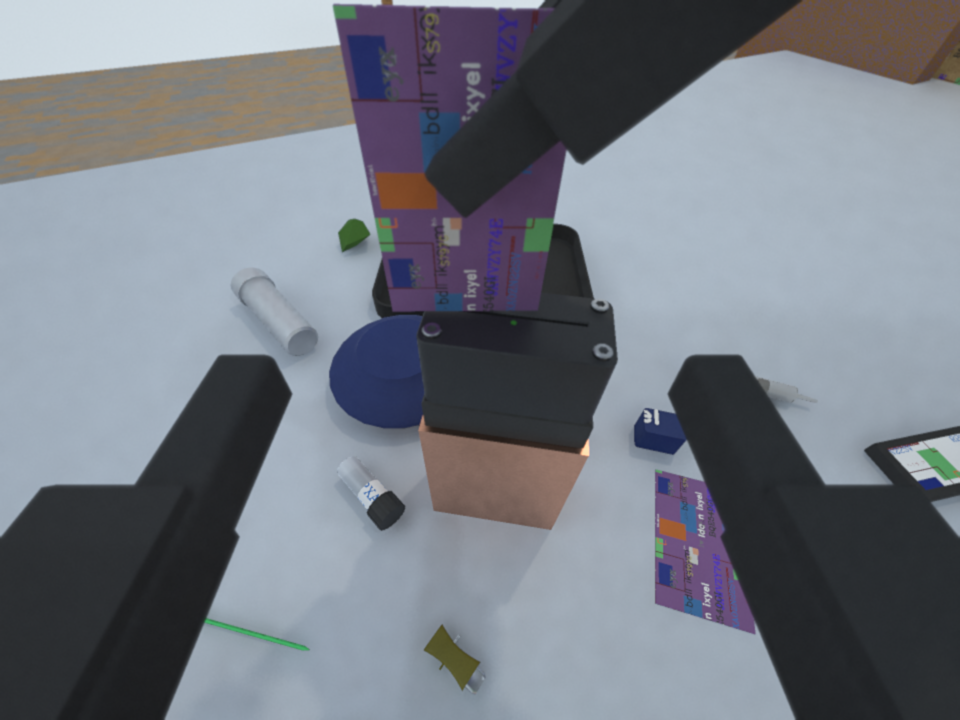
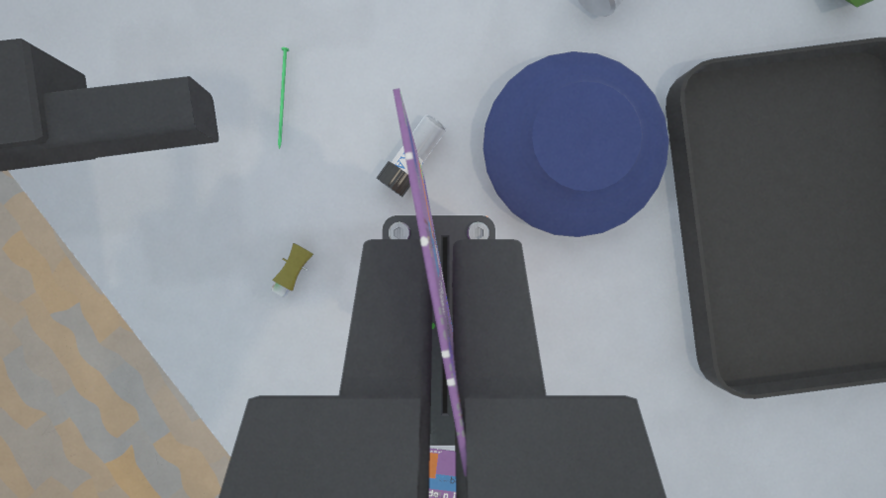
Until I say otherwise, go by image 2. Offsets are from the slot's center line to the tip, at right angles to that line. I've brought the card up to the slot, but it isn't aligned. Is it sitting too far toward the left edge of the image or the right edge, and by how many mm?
The left edge, 1.7 mm

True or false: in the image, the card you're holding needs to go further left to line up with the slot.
False

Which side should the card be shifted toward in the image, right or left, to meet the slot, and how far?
Right, 1.7 mm

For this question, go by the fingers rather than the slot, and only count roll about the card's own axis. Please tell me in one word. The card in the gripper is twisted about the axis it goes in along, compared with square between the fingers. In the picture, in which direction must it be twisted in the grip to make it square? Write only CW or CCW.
CW

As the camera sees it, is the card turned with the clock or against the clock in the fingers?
against

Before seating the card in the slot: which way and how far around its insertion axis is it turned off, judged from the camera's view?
counterclockwise 10.5°

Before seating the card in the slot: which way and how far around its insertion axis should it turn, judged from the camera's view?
clockwise 10.5°

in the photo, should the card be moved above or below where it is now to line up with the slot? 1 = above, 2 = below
2
